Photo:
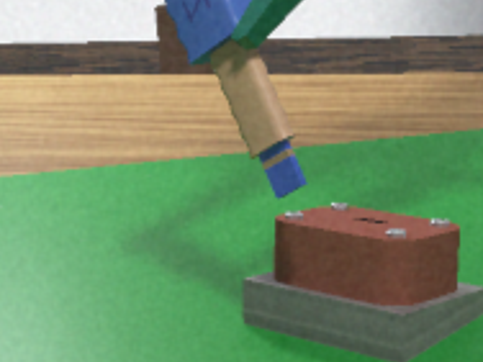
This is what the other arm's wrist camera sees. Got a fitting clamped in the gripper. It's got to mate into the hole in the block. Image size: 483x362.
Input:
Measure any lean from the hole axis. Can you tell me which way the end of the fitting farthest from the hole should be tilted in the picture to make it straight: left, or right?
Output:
Right

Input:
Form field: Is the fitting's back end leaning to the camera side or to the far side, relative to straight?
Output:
The back end leans 16° to the far side.

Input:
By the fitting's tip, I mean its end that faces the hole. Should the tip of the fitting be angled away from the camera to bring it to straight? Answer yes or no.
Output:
yes

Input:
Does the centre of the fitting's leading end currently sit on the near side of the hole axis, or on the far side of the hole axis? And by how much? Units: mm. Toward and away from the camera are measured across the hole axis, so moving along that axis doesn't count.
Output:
Unclear from this view: probably between 37.0 mm to the near side and 23.0 mm to the near side. A closer look or another angle would help.

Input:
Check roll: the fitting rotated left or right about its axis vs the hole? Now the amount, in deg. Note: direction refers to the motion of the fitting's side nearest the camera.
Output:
Can't tell exactly from this view: somewhere between 11 degrees left and 22 degrees right. A closer look or another angle would help.

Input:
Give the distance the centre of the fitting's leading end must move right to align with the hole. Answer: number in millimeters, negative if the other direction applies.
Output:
18.0
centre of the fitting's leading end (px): [292, 191]
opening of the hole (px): [370, 220]
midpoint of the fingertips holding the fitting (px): [184, 16]
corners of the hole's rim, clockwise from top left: [352, 218], [359, 217], [388, 222], [382, 223]
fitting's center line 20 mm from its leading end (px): [256, 108]
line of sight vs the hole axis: 79 degrees
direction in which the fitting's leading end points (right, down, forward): [0.38, 0.92, -0.12]

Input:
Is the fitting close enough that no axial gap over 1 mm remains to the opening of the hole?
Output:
no
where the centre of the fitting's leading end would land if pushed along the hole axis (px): [290, 239]
